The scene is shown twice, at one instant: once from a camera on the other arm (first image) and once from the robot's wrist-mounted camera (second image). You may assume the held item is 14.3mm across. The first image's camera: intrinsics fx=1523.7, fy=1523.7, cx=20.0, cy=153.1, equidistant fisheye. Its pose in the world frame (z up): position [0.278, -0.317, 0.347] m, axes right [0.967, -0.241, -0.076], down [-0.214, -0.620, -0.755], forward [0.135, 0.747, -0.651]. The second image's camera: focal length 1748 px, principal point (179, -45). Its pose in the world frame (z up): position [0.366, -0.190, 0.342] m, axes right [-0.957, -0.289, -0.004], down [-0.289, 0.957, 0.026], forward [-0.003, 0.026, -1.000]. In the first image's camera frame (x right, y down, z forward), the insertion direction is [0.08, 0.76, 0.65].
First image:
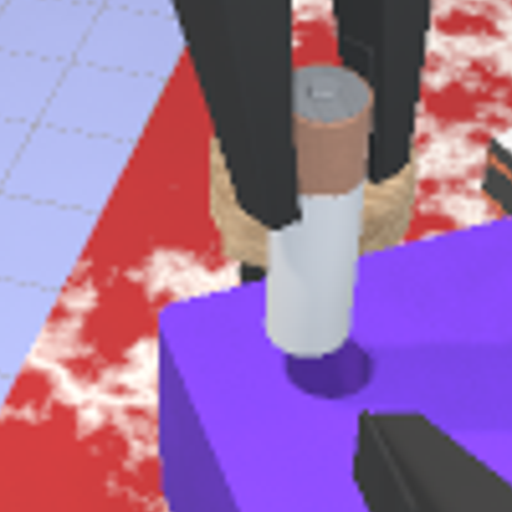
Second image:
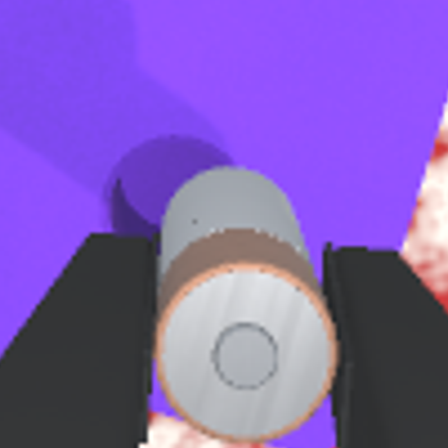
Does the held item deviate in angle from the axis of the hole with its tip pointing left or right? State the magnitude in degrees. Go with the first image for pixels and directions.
0 degrees
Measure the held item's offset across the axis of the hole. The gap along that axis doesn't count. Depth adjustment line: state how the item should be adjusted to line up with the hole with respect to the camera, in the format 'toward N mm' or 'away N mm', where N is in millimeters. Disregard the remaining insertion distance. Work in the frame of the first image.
away 3.8 mm
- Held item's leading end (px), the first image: (307, 326)
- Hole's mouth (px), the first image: (329, 361)
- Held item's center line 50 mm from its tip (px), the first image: (324, 92)
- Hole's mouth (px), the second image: (176, 211)
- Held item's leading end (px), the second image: (229, 233)
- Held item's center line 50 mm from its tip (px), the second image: (245, 354)
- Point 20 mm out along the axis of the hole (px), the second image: (174, 245)
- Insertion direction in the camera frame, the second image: [0.00, -0.03, 1.00]
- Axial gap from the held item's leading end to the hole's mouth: 0.0126 m
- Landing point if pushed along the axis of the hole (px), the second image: (227, 212)
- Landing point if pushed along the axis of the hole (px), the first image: (302, 375)
